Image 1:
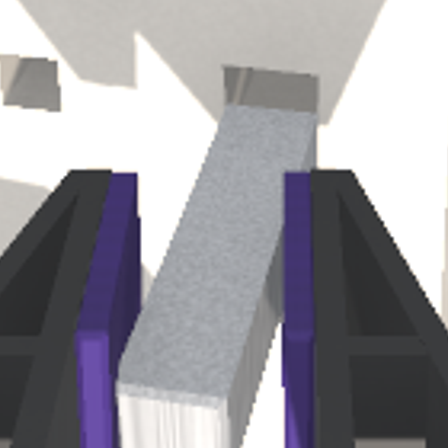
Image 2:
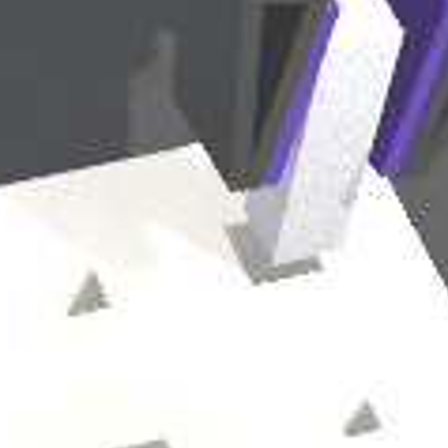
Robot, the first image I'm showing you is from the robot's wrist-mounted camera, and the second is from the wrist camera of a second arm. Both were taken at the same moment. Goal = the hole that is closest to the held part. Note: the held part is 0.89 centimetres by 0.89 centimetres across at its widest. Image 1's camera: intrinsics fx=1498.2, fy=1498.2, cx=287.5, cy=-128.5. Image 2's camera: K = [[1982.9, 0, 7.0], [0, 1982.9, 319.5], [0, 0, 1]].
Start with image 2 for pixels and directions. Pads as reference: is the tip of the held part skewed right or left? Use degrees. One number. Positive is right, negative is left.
12

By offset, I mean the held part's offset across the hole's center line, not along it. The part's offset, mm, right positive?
1.5 mm

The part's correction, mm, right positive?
-1.5 mm

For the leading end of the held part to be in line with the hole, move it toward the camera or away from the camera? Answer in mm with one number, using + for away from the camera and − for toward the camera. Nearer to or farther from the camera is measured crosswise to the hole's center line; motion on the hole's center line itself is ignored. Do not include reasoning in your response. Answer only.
0.2

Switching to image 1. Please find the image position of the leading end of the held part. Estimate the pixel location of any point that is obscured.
(274,143)

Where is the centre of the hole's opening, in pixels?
(270,111)

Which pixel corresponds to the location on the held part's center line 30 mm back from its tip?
(195,367)

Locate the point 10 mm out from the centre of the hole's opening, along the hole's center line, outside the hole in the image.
(247,172)

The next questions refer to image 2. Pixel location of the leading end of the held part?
(291,232)

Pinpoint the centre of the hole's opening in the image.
(274,247)

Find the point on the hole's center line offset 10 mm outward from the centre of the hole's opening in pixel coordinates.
(287,194)

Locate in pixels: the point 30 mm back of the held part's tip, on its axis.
(335,57)

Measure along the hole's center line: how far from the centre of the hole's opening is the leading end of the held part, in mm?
3.8 mm

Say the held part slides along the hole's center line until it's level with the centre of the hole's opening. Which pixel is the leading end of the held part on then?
(287,251)

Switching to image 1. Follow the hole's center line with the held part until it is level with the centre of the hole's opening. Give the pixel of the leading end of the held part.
(282,120)
